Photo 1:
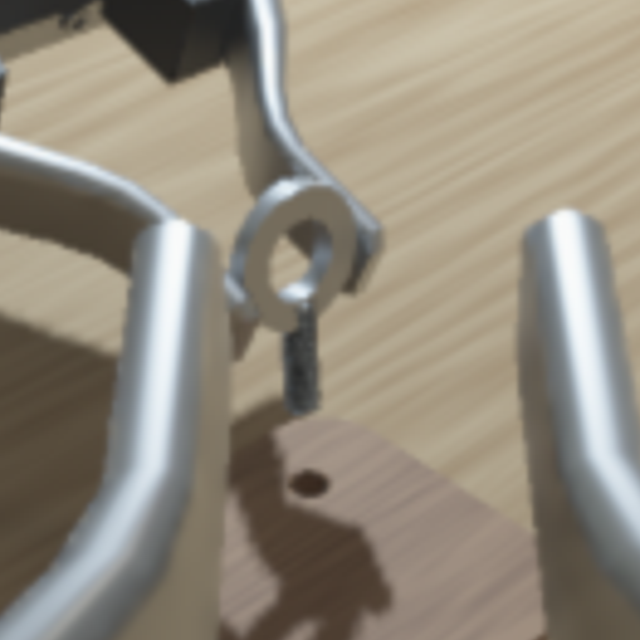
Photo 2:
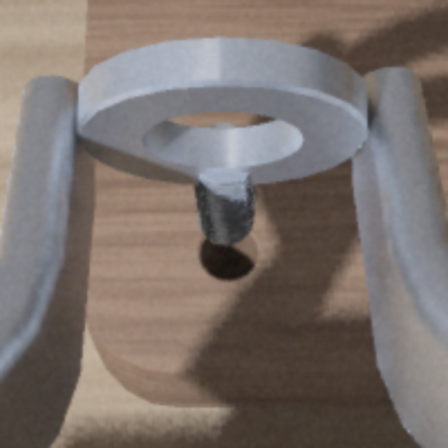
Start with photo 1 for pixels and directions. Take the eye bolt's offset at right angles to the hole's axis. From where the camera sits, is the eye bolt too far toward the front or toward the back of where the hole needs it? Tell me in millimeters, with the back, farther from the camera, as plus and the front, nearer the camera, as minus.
+1.3 mm
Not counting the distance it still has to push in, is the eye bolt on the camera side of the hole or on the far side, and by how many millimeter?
On the far side, 1.3 mm.
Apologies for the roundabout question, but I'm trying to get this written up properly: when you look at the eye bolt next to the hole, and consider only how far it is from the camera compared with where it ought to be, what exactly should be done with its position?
Move it closer to the camera
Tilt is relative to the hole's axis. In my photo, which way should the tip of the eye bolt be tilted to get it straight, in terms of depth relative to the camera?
Away from the camera
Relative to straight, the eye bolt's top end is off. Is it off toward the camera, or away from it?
away
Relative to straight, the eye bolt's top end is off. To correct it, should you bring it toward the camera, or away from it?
toward
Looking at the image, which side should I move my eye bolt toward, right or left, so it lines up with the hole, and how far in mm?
Right, 1.0 mm
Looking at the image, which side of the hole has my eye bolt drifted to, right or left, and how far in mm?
Left, 1.0 mm
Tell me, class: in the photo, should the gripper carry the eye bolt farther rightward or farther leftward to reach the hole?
It should carry it farther rightward.
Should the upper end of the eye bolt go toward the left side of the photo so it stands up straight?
No
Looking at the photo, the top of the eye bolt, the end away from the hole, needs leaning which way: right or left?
right
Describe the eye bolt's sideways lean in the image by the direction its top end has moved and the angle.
Left, 4.1°
